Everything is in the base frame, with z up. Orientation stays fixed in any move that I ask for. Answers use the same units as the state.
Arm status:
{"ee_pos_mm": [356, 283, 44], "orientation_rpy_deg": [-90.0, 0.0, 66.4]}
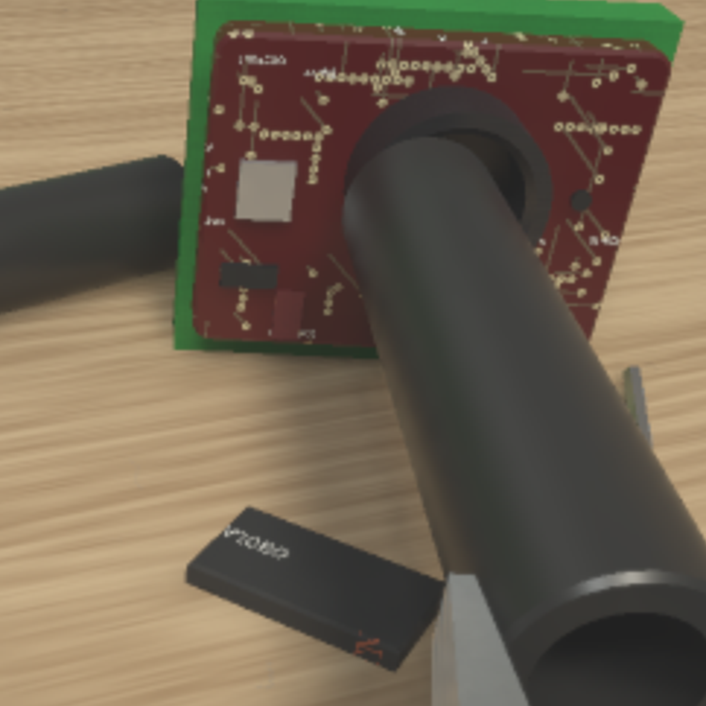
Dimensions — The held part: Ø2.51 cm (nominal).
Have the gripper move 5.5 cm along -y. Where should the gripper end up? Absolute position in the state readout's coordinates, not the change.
[356, 228, 44]
